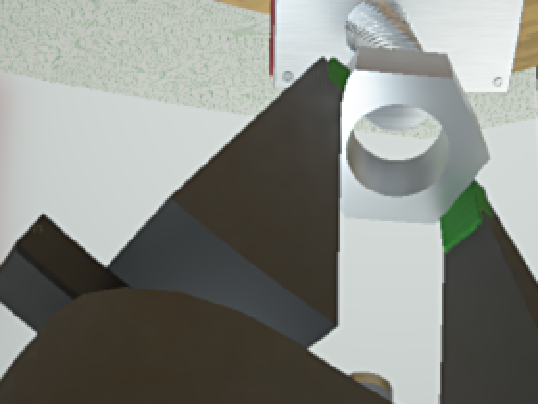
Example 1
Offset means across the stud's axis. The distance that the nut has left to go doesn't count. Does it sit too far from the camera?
Yes.
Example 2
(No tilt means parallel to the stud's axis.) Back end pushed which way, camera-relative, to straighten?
Away from the camera.
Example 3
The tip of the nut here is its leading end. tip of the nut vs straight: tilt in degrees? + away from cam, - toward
+8.4°
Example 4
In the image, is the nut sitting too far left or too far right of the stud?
Left
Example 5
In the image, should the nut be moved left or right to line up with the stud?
Right
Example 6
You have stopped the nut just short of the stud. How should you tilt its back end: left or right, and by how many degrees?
Right, 5.8°
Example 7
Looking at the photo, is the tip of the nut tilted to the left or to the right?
To the right.
